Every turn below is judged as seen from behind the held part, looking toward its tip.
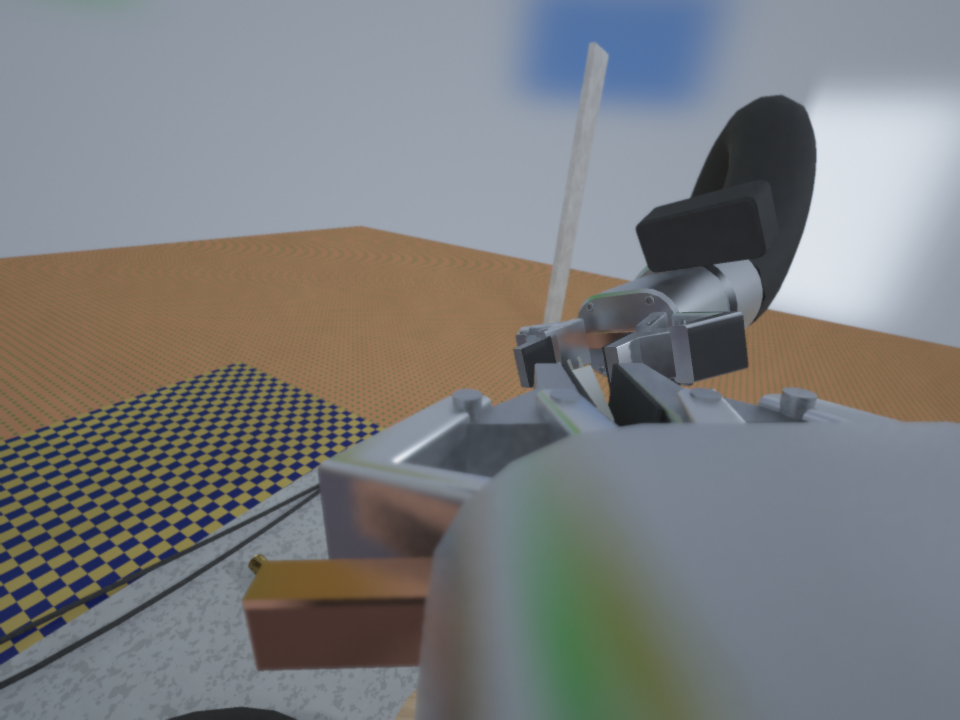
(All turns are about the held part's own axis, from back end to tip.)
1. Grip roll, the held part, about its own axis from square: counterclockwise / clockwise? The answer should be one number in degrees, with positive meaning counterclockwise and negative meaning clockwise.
19.7
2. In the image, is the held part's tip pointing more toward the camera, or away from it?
away
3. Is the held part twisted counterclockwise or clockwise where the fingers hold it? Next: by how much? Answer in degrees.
19.7° counterclockwise
